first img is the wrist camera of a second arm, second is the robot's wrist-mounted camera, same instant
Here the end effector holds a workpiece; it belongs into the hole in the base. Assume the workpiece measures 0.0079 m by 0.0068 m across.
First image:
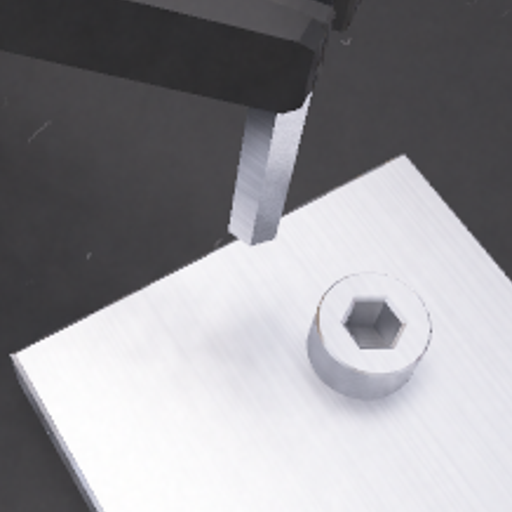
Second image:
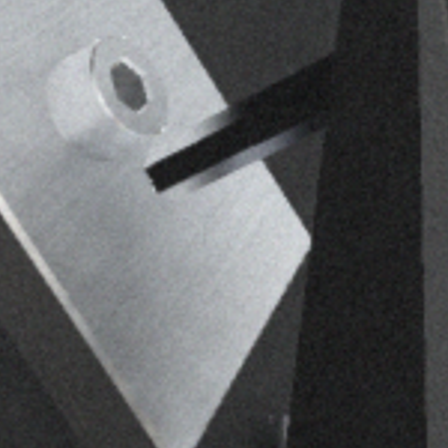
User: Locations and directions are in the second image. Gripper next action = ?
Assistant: Turn the workpiece 19° clockwise, as seen from its rear end. Shift the workpiece 13.5 mm toward the top of the picture and 16.7 mm away from the viewer. Then push it straight in.
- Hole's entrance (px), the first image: (374, 321)
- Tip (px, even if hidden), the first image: (253, 225)
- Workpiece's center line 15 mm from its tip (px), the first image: (265, 164)
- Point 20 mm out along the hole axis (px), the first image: (406, 254)
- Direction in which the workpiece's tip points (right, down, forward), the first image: [-0.01, 0.44, 0.90]
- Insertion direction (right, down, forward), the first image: [0.00, 0.44, 0.90]
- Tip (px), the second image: (161, 175)
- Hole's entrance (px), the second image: (131, 85)
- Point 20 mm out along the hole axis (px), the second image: (232, 30)
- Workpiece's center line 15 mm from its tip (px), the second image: (246, 132)
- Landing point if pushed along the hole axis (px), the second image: (112, 199)
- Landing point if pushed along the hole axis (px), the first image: (247, 256)
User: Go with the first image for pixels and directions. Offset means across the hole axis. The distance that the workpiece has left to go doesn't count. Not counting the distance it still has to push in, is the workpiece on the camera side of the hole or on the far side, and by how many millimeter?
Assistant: On the far side, 4.3 mm.
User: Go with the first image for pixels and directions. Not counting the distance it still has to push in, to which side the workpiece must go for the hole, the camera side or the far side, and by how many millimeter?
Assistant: To the camera side, 4.3 mm.
